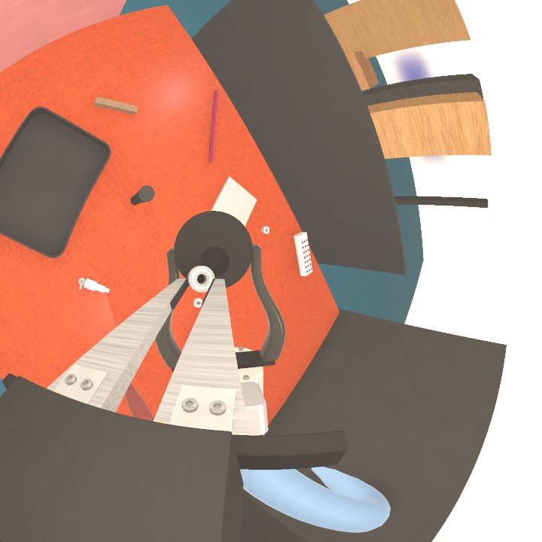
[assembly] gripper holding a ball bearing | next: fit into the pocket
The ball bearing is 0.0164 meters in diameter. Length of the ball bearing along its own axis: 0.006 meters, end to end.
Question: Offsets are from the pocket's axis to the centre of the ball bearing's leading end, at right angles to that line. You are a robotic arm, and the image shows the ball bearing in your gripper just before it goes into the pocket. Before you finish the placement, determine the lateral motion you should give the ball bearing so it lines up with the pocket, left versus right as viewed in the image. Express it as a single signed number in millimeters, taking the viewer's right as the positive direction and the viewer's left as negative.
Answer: +10 mm

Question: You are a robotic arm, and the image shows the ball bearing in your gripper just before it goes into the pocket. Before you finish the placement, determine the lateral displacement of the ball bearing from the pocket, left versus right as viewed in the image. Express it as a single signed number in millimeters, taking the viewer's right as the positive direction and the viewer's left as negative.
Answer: -10 mm

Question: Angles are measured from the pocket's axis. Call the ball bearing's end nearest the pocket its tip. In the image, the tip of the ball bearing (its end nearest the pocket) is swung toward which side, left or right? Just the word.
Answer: left

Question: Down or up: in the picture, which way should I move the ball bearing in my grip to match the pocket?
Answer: up

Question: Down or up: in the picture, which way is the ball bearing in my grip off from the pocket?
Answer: down
